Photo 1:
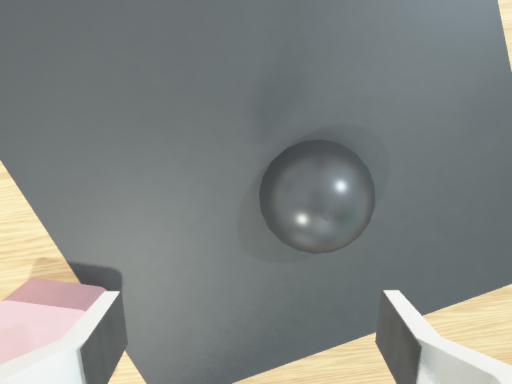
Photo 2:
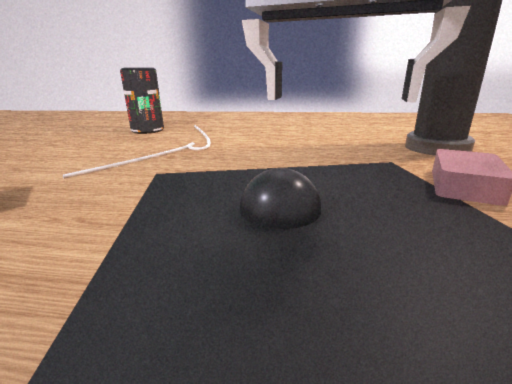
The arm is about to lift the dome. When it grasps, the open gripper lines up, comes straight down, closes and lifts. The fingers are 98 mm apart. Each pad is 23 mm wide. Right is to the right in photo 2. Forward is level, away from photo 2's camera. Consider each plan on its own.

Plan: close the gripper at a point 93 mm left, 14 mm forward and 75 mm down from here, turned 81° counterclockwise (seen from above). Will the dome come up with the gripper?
No.

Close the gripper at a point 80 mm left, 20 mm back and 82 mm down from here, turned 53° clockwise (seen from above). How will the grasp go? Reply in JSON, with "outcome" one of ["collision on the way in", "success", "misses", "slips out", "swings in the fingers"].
{"outcome": "slips out"}

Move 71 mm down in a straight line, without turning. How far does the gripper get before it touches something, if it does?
About 60 mm

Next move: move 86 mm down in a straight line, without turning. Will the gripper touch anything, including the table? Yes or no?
Yes

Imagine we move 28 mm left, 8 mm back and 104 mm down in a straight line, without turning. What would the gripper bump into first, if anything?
The dome
